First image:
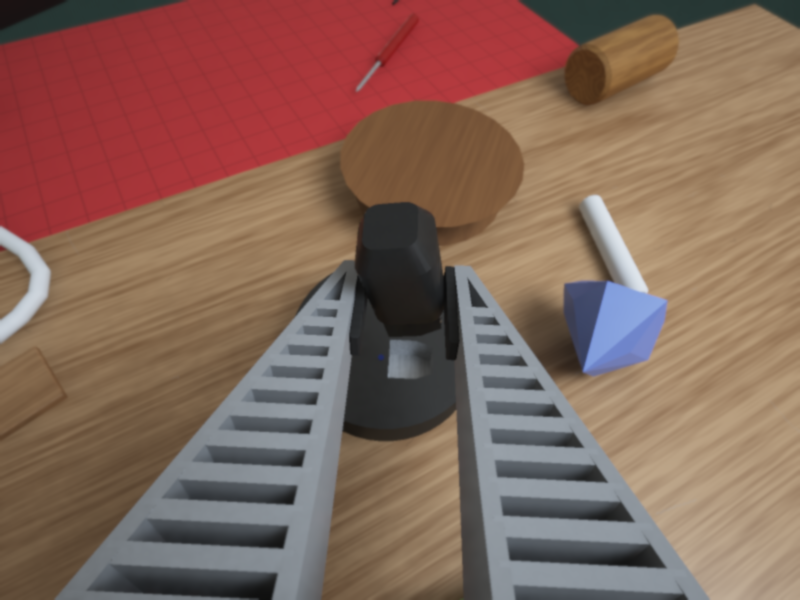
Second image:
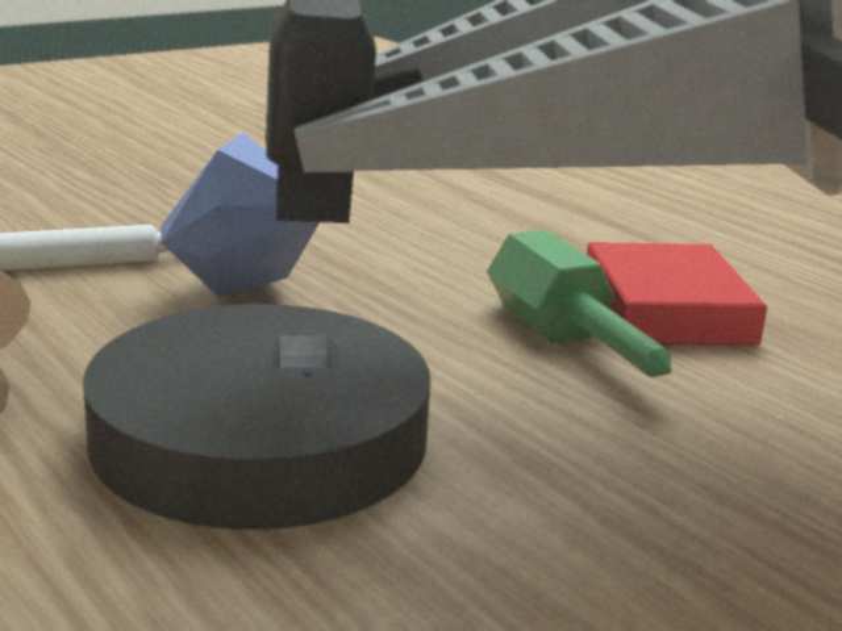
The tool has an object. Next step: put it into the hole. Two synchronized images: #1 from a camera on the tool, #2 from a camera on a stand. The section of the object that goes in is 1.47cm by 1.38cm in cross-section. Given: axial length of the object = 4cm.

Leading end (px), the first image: (415, 314)
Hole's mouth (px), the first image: (411, 359)
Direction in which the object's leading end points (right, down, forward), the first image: [0.16, 0.50, 0.85]
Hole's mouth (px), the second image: (305, 351)
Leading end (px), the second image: (311, 204)
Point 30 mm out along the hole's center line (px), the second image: (307, 212)
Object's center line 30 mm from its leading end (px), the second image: (321, 58)
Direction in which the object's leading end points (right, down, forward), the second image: [-0.11, 0.82, 0.55]
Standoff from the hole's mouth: 31.7 mm
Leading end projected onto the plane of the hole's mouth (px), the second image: (309, 351)
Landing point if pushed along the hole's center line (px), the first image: (410, 361)
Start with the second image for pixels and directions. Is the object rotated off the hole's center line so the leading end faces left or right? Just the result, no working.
Left
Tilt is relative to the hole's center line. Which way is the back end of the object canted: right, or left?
It's canted right.
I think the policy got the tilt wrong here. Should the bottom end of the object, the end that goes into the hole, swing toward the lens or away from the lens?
toward
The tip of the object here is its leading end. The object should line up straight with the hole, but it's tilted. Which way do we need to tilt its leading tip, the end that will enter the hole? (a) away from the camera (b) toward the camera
b
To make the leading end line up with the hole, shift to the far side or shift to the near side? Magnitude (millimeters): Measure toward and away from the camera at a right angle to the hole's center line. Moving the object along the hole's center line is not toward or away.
0.0 mm
